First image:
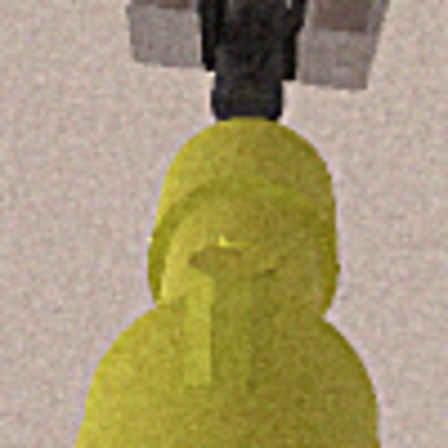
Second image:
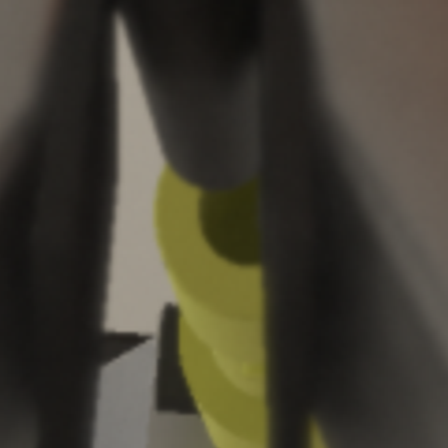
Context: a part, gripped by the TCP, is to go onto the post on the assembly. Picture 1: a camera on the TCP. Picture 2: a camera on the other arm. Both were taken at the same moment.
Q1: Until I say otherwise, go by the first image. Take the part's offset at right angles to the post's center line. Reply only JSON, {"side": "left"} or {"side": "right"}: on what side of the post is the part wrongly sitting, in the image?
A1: {"side": "right"}
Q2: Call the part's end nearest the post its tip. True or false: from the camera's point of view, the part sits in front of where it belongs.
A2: False
